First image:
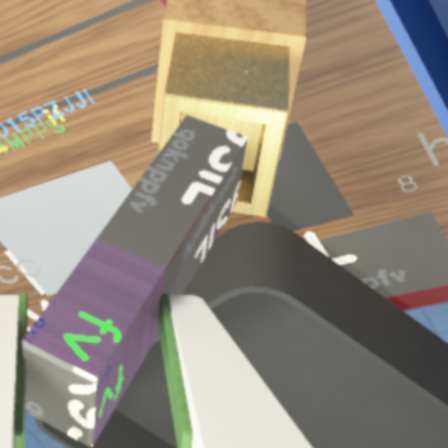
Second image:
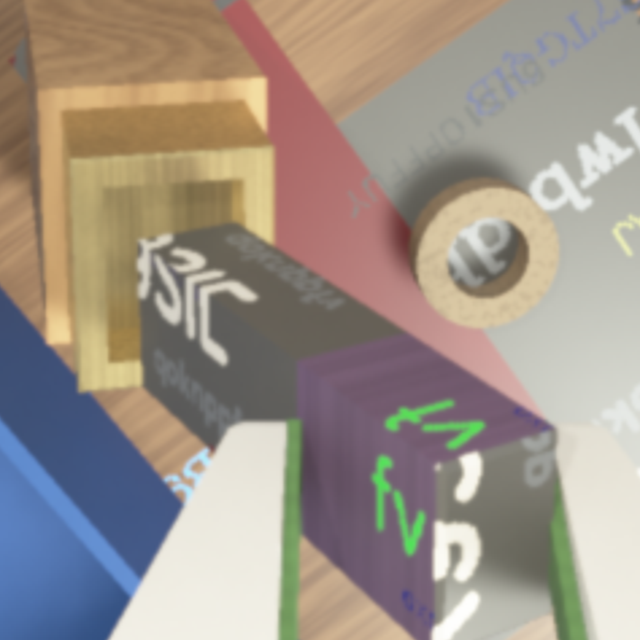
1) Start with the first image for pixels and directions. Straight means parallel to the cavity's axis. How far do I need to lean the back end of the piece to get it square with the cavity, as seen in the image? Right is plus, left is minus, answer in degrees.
18°

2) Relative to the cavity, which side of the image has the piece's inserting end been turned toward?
Right

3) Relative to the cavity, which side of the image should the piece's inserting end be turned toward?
Left

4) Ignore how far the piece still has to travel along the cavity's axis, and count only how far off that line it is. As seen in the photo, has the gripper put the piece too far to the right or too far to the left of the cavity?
It has put it too far to the left.

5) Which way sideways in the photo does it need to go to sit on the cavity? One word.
right

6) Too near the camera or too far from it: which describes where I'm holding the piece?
Too near the camera.

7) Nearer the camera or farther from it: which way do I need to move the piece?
Farther from it.
